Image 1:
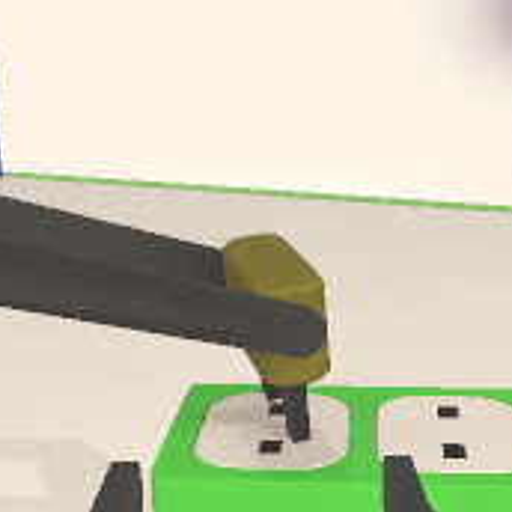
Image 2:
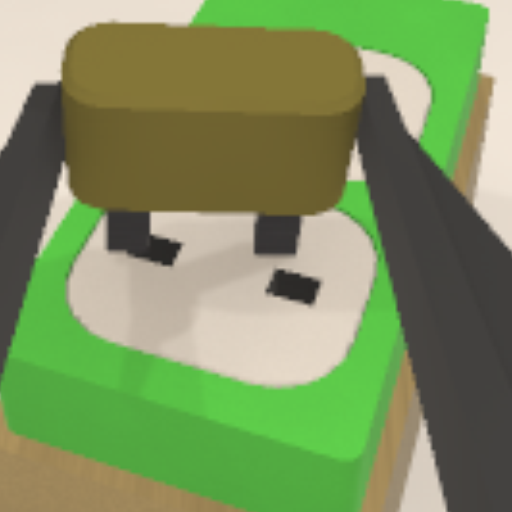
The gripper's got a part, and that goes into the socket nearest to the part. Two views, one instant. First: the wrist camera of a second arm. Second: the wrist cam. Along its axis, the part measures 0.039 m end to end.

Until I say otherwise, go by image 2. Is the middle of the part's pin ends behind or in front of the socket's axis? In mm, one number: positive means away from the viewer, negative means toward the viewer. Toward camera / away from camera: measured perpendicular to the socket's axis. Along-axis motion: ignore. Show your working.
Image 2: leading end at (201, 244), socket at (223, 267)
Image 1: leading end at (285, 415), socket at (274, 427)
Let g be the gap along the axis, d the offset away from image 2's camera, and s the offset to the right in image 2
s ≈ -3.1 mm
In image 2 it looks 3.5 mm out along the axis: 0.65 g + 0.76 d + 0.01 s = 3.5
In image 1 it looks 2.8 mm out along the axis: 0.92 g + 0.11 d - 0.39 s = 2.8
Solving: g = 1.3 mm, d = 3.5 mm
So: 3.5
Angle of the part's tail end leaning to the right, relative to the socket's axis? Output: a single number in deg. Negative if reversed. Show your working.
Leading end at (201, 244)
30 mm back along its center line: (211, 108)
If it were straight, that would be at (195, 93)
The difference has a component of 15.8 px to the right
At about 7.51 px/mm, that's 15.8 / 7.51 = 2.1 mm
Its tail end leans asin(2.1 / 30) = 4° that way, so its leading end points to the left
So: 4
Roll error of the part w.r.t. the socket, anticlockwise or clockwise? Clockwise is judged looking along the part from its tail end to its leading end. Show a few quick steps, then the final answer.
Across its leading end, its midline runs from (107, 242) to (295, 247)
Matched to the socket, that would run from (115, 215) to (290, 274)
So it's rolled about 21° anticlockwise
So: anticlockwise
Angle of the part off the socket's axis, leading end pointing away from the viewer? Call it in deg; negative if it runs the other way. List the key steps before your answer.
If it were straight, the part would be seen about 42° from end-on
It's seen about 36° from end-on
Its tail end leans 42 - 36 = 6° toward the viewer, so its leading end points away from the viewer
So: 6
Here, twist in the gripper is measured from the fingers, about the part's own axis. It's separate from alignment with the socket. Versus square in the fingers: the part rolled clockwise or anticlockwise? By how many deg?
0 degrees
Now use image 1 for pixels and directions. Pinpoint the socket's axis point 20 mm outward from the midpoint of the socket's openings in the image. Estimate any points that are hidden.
(273, 346)
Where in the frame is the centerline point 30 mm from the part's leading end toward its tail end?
(273, 297)
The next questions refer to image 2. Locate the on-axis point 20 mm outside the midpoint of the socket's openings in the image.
(220, 171)
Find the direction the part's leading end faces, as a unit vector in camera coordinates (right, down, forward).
[-0.07, 0.74, 0.67]
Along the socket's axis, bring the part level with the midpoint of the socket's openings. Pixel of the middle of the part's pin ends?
(201, 250)
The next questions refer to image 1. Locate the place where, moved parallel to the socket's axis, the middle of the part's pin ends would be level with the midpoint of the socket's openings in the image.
(285, 420)
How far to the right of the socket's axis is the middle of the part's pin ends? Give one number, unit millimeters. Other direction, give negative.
2.5
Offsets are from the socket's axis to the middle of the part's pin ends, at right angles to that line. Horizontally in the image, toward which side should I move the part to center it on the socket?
The left.
